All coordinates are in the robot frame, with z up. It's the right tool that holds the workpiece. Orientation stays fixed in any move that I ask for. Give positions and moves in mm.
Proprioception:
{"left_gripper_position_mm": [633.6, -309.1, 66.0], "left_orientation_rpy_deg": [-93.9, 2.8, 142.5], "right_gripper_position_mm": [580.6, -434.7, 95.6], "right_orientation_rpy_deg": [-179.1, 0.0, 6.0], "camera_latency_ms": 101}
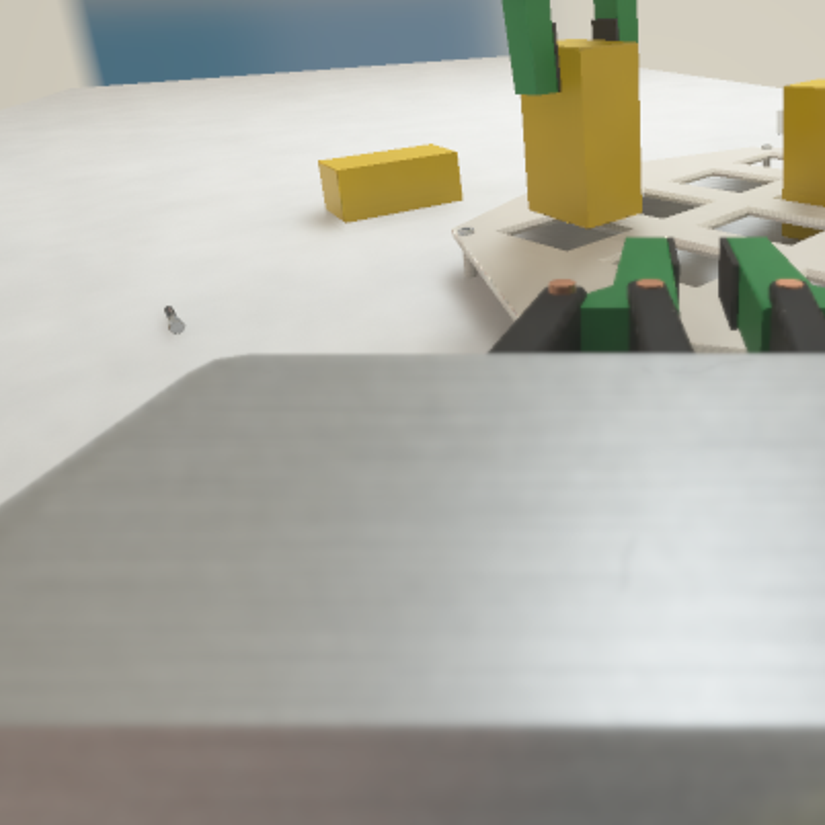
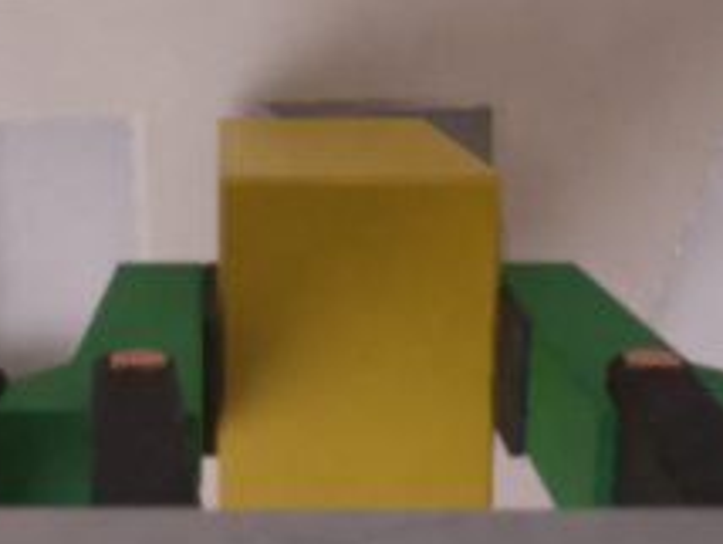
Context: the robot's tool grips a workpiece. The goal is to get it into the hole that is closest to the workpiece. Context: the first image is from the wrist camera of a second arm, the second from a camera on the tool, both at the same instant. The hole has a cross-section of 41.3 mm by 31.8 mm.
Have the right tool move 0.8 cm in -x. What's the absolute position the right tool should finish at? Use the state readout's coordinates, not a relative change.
[572.6, -434.7, 95.6]
